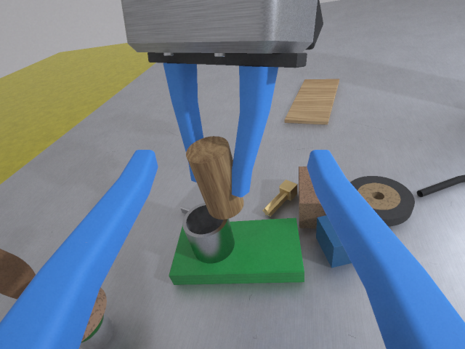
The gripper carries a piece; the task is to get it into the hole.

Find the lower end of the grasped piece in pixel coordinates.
(225, 204)

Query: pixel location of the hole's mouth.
(205, 218)

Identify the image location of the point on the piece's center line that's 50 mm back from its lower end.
(207, 150)

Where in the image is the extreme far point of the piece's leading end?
(221, 192)

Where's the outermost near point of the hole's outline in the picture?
(208, 233)

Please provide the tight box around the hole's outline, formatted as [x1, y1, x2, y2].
[186, 204, 224, 234]

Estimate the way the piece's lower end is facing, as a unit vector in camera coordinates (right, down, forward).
[0.20, 0.73, 0.65]

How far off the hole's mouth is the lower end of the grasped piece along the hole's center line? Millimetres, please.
1.1 mm

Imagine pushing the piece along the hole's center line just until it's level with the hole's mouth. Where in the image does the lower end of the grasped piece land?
(226, 205)

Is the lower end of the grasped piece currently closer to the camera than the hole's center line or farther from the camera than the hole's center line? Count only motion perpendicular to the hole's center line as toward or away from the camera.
Farther

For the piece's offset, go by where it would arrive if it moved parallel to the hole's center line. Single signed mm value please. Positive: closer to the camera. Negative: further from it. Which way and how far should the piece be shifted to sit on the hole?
6.3

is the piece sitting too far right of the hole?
yes

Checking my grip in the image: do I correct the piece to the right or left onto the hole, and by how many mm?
Left, 16.8 mm

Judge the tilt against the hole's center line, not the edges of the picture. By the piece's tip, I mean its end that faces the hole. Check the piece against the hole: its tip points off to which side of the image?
Right

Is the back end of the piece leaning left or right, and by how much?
Left, 3°

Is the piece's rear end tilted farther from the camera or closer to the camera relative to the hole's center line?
Closer

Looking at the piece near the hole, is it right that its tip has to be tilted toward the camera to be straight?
Yes
